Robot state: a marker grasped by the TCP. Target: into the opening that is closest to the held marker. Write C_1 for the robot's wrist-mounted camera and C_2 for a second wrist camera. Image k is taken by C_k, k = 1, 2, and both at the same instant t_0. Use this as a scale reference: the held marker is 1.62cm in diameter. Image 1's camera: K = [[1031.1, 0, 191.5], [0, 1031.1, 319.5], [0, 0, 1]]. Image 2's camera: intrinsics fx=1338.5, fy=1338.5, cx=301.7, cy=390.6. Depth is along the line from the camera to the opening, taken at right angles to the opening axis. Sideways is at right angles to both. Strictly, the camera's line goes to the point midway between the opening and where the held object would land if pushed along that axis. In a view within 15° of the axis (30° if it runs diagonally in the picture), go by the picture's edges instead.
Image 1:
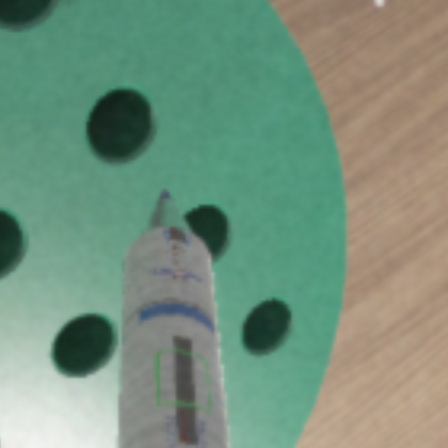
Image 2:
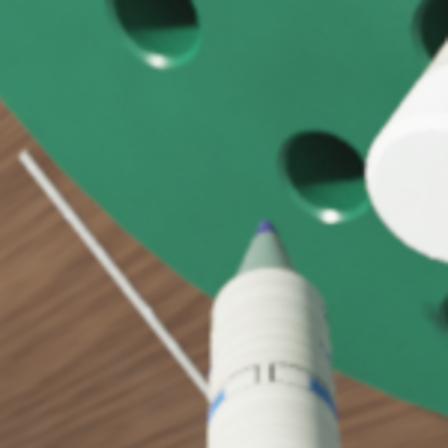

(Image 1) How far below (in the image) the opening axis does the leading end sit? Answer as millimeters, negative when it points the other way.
6.2

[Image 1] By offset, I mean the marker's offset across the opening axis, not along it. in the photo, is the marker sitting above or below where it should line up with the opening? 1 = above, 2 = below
2

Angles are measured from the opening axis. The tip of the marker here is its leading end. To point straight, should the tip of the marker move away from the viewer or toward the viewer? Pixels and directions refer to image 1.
toward

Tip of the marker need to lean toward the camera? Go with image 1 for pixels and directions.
Yes

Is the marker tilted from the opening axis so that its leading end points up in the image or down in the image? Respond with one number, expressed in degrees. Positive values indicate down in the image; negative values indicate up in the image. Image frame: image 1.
-20

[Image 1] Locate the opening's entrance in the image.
(122, 125)

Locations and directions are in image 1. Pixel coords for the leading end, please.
(165, 192)

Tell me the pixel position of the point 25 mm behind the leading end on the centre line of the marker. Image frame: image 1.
(167, 251)

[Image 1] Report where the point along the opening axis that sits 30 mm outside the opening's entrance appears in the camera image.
(189, 173)

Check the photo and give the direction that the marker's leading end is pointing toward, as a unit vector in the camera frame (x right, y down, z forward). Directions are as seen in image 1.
[-0.04, -0.55, 0.83]

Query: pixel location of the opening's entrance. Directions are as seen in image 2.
(325, 176)

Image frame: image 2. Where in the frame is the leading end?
(266, 224)

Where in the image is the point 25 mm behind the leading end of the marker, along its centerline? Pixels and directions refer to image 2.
(269, 300)

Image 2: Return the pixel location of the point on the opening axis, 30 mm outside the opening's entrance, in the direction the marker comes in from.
(251, 274)

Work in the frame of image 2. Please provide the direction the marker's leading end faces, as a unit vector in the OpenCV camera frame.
[-0.04, -0.55, 0.83]

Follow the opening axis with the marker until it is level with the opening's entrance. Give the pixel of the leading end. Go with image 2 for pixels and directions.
(327, 145)

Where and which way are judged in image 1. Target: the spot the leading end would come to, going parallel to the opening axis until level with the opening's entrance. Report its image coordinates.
(112, 152)

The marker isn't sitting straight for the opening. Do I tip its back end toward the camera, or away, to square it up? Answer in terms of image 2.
Away

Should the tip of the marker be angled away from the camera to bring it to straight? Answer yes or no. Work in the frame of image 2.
no
